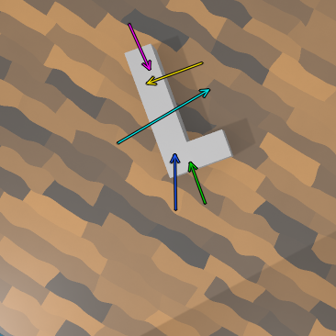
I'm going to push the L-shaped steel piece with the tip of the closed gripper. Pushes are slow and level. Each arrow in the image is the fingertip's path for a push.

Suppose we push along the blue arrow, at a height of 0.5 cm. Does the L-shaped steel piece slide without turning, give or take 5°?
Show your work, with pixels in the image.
The push goes from [175, 209] to [174, 154].
In the image, it goes mostly up.
The center of mass is at [173, 120].
The push's line passes through the center of mass.
Pushing up, through the center of mass, slides it with almost no turn.
Answer: Yes
